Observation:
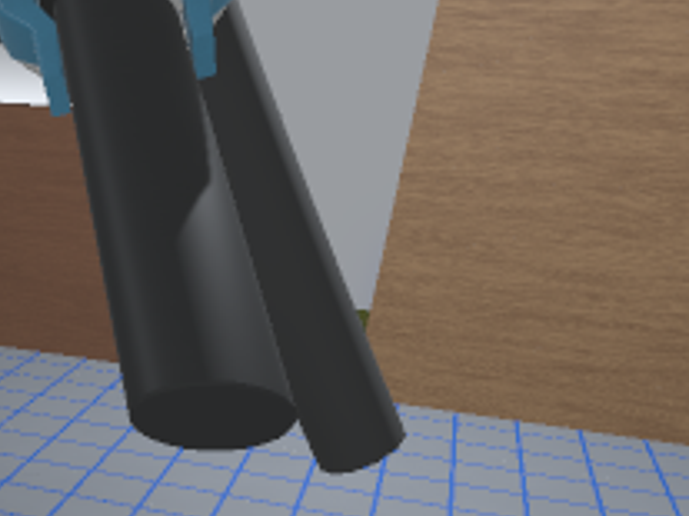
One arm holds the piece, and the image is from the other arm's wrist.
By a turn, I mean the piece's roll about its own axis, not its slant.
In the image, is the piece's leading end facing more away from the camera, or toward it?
toward

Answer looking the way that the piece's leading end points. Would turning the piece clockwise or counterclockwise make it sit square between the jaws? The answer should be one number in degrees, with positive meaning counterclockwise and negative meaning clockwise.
-29
